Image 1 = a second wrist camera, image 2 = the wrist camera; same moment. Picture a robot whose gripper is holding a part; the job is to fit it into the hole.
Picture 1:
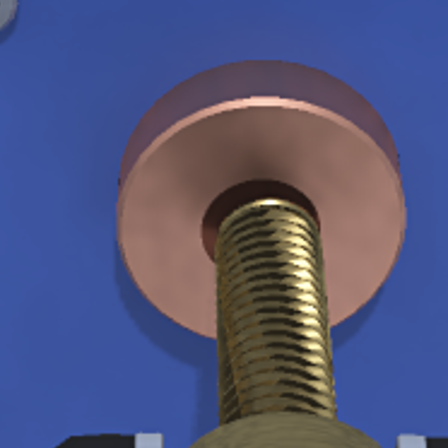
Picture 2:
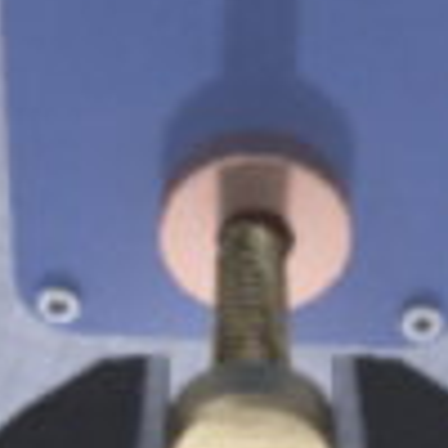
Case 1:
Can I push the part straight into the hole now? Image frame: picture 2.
Not yet. Tilt the part's tail end 3° farther from the camera, pivoting on its leading end. Then push it straight in.
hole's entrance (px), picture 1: (260, 231)
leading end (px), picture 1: (268, 240)
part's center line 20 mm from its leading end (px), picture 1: (277, 417)
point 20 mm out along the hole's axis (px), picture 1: (267, 395)
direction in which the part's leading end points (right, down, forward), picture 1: [0.02, -0.71, 0.71]
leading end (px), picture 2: (251, 252)
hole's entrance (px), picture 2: (255, 240)
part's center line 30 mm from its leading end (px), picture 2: (251, 440)
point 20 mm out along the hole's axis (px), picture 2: (257, 359)
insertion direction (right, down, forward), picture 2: [-0.01, -0.54, 0.84]
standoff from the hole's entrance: 0.18 cm
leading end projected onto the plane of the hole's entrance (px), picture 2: (250, 243)
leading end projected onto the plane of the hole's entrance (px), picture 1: (267, 227)
